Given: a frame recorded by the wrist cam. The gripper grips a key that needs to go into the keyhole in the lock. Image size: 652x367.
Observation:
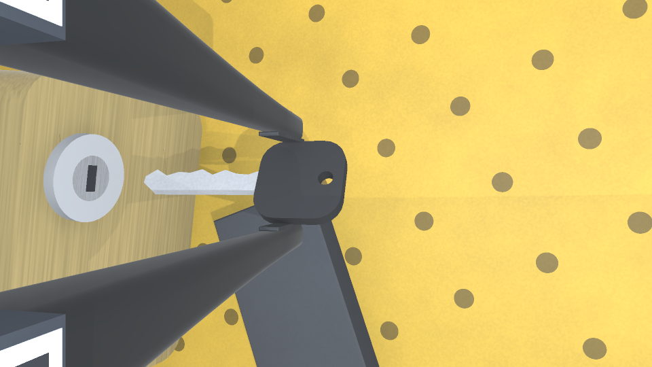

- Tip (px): [147, 181]
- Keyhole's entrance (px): [91, 178]
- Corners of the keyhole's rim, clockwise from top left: [88, 165], [97, 165], [94, 191], [85, 191]
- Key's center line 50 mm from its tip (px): [318, 181]
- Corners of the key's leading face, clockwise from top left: [145, 176], [150, 180], [148, 187], [143, 182]
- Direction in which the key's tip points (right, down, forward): [-0.97, 0.00, 0.23]
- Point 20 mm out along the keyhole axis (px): [148, 186]
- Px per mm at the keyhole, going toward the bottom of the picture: 3.6
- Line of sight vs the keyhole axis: 44 deg
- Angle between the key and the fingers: 90 deg

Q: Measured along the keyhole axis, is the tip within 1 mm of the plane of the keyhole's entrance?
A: No
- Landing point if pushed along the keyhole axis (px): [110, 176]
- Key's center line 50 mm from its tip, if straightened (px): [308, 204]

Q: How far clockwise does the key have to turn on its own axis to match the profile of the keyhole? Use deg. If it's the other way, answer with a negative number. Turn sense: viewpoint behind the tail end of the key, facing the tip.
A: -30

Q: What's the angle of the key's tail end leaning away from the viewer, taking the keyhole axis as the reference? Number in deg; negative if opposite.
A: 7

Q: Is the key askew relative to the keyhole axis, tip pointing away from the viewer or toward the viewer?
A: Toward

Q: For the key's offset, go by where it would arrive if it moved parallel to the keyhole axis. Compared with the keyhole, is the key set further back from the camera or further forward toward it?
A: Further back

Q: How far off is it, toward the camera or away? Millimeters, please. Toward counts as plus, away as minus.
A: -7 mm

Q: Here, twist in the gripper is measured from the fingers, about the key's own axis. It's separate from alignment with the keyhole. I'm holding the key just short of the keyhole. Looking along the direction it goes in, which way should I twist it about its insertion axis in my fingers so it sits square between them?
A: Counterclockwise

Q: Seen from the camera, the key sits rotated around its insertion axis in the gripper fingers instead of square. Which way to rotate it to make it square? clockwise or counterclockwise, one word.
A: counterclockwise

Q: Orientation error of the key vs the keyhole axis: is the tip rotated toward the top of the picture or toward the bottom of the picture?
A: Down

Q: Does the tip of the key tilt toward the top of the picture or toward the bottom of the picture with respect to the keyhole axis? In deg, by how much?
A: Down, 7 deg
